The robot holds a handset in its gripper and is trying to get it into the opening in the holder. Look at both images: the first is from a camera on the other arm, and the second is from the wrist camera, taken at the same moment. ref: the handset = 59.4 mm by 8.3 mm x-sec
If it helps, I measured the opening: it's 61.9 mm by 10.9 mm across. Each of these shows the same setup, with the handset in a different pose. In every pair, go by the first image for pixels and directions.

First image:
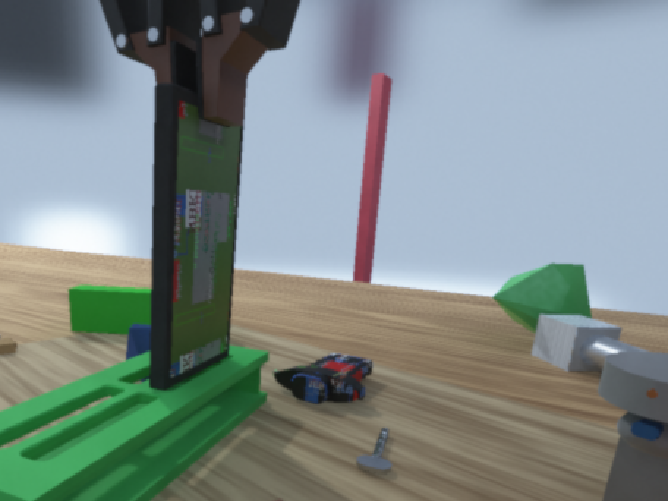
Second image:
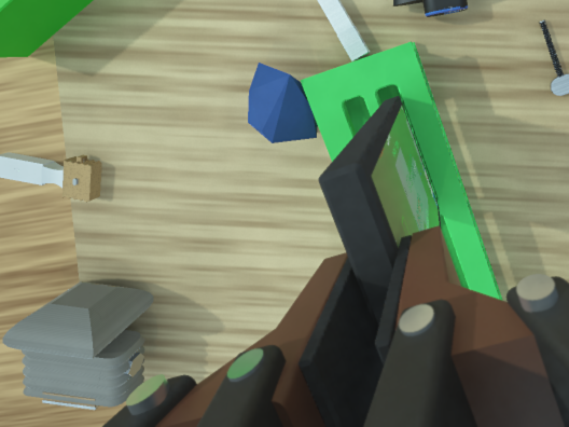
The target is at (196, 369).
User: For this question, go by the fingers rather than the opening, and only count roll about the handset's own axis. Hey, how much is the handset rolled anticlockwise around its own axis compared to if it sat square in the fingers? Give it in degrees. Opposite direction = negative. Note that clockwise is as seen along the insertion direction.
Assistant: 0

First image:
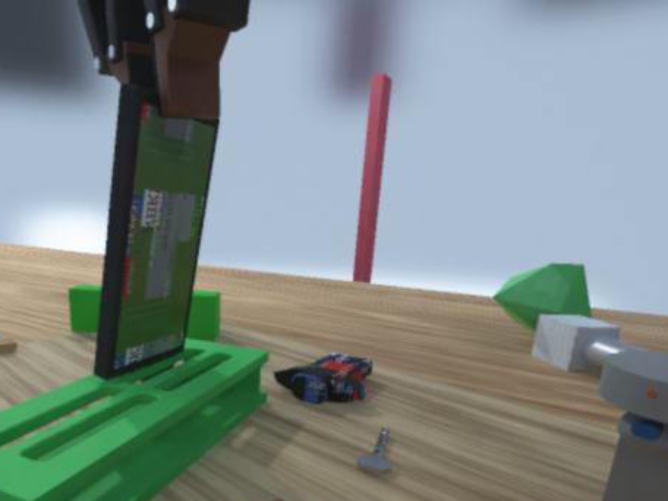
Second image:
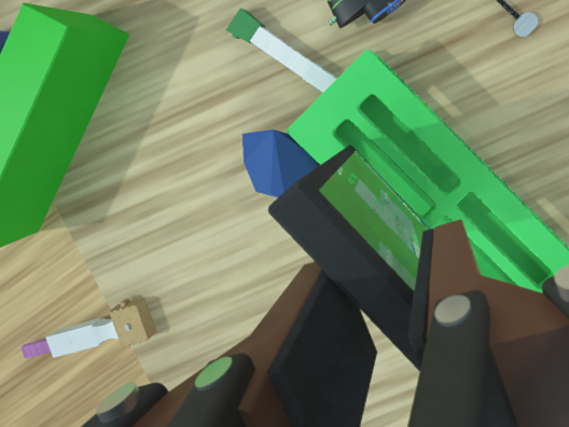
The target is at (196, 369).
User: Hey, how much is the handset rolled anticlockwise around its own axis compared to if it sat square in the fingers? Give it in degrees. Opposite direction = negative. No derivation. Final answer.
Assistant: 24
